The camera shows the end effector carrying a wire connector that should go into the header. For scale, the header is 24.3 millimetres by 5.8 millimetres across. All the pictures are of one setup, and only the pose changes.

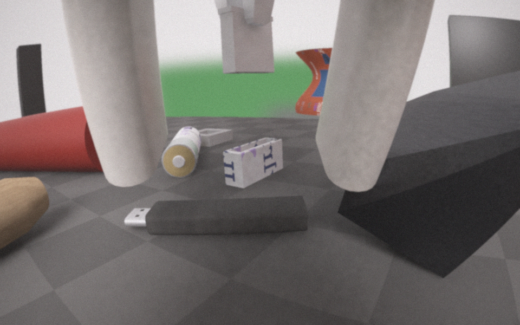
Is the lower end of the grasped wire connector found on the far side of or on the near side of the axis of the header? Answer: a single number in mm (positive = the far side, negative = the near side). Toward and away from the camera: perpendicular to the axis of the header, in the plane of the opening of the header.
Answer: 0.0
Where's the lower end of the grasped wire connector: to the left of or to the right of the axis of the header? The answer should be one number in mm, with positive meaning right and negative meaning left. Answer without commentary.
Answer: 0.0
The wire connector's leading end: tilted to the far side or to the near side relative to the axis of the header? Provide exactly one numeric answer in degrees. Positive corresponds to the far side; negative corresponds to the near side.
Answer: 0
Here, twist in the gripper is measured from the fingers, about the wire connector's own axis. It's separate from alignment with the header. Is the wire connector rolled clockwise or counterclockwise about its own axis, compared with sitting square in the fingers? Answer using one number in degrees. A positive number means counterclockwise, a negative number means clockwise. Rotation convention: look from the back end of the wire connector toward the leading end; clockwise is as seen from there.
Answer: 0
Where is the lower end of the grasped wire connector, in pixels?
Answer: [250, 73]
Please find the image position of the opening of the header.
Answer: [254, 144]
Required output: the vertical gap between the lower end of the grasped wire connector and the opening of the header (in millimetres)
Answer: 26.8

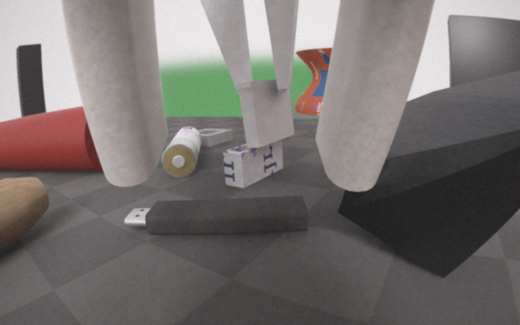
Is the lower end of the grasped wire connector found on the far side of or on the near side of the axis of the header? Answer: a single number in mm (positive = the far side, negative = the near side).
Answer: +0.1
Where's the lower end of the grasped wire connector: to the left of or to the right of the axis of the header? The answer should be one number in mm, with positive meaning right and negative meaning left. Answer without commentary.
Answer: +6.9
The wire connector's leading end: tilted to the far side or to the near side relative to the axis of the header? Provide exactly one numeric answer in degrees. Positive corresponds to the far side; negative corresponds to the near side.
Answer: -2
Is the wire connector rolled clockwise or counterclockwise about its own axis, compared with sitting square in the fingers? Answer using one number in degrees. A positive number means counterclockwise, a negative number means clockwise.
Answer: -26
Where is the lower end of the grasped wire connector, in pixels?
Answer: [272, 141]
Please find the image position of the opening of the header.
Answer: [254, 144]
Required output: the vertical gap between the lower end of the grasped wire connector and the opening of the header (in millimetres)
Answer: 0.9

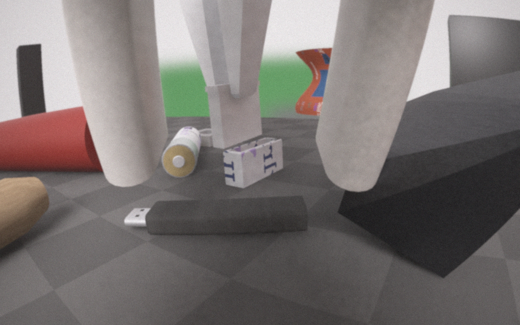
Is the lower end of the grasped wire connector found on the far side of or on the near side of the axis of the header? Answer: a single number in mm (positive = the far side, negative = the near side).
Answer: +5.4
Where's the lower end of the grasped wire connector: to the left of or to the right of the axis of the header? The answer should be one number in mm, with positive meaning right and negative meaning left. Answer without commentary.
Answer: -5.8
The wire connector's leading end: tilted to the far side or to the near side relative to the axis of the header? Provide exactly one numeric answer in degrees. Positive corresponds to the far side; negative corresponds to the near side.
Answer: +2
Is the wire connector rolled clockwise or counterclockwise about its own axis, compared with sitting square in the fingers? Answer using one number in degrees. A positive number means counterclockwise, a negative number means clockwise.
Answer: 0
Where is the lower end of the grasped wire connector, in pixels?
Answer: [239, 141]
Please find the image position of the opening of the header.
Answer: [254, 144]
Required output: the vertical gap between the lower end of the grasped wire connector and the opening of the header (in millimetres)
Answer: 0.7

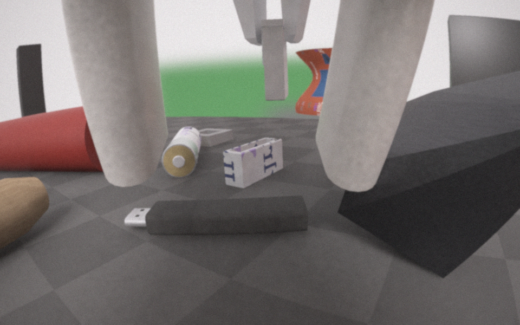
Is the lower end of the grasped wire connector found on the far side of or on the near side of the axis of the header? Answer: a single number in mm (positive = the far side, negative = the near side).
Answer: -14.6
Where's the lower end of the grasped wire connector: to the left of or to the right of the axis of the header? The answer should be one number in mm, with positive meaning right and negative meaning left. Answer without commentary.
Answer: +9.0
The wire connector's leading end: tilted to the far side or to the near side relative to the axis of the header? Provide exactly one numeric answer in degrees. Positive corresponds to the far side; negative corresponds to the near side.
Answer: +1
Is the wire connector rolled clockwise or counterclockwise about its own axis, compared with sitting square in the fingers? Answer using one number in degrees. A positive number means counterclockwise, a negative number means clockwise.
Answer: +12
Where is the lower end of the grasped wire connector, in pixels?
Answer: [278, 97]
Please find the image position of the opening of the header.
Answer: [254, 144]
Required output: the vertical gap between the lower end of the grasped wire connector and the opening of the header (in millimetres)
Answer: 17.9

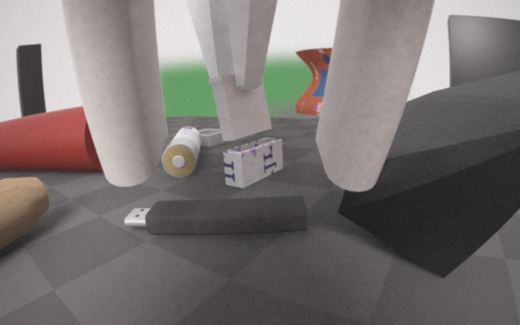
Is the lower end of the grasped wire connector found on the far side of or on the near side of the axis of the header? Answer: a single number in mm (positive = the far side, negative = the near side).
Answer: +1.1
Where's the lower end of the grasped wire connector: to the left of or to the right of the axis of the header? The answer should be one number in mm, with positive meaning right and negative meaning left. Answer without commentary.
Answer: -1.7
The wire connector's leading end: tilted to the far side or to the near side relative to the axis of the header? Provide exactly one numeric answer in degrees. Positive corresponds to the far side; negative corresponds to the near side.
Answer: -5
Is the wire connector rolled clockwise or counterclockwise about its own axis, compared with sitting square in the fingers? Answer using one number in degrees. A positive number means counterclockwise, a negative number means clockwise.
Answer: 0
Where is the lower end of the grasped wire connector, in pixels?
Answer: [249, 135]
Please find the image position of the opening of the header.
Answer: [254, 144]
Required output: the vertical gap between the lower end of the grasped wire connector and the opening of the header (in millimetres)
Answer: 3.5
